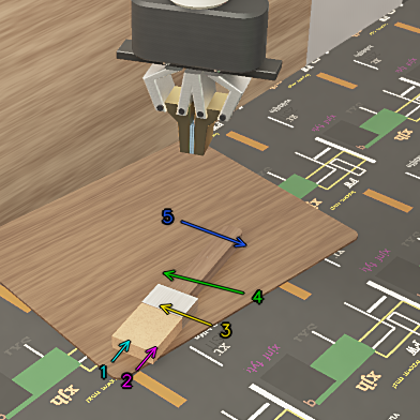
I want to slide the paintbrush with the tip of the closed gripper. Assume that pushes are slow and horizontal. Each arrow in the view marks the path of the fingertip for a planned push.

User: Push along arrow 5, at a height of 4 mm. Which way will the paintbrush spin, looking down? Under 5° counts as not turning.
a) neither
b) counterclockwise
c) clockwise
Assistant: c
